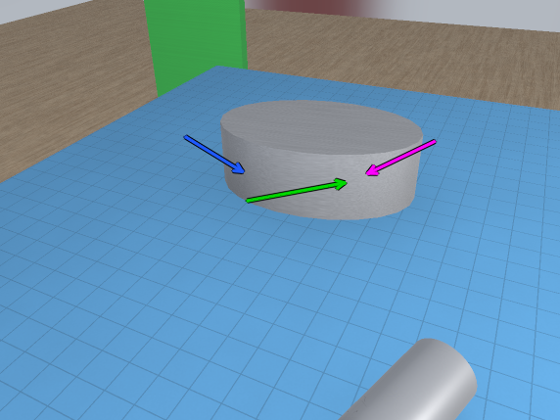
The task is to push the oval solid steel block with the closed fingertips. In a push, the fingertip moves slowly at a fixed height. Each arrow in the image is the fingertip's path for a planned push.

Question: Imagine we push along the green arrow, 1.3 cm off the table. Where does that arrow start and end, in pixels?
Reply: From (247, 200) to (344, 182)

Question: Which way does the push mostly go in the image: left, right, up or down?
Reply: right

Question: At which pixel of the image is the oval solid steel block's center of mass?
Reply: (316, 155)

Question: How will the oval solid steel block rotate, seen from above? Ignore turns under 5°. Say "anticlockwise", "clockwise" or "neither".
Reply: anticlockwise
